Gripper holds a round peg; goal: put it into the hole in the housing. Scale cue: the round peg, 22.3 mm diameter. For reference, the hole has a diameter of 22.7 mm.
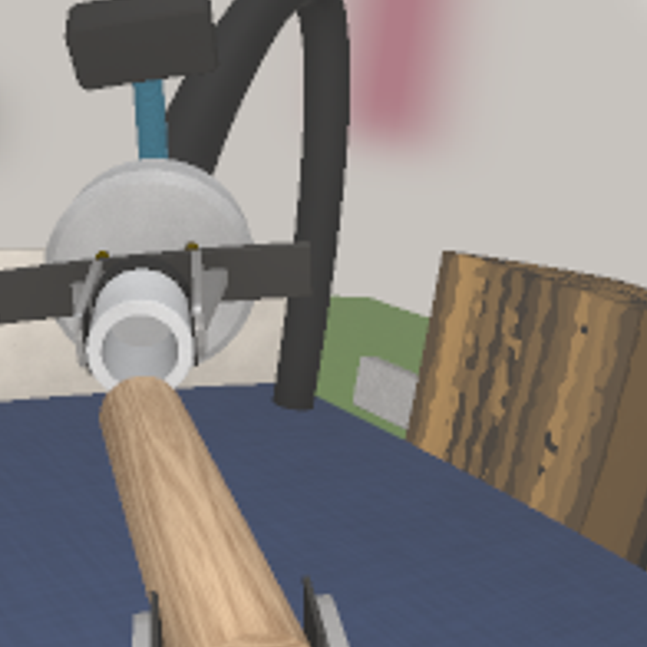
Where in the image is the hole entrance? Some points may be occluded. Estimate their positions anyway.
(140, 351)
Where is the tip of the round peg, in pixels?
(141, 415)
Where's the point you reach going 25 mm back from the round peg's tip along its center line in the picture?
(156, 453)
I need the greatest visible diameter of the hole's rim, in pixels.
78
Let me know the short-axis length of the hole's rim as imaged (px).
72
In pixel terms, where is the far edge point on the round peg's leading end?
(140, 453)
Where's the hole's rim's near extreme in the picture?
(141, 314)
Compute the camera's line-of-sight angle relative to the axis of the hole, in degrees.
19.3
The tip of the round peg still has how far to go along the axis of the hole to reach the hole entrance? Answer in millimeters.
Hard to tell at this size: probably 21 to 47 mm. A closer look would help.
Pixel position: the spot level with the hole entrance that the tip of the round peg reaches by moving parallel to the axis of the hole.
(142, 377)
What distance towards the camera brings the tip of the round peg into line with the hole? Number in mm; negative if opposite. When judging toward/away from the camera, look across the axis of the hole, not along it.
+8
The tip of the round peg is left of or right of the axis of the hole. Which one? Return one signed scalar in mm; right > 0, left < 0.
+1
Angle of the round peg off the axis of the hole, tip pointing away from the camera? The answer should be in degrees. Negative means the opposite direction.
+2.2
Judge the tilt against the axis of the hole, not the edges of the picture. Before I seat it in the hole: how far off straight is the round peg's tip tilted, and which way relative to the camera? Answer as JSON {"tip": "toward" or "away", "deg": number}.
{"tip": "away", "deg": 2.2}
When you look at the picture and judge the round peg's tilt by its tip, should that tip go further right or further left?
The tip should go further right.
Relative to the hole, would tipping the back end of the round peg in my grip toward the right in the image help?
No
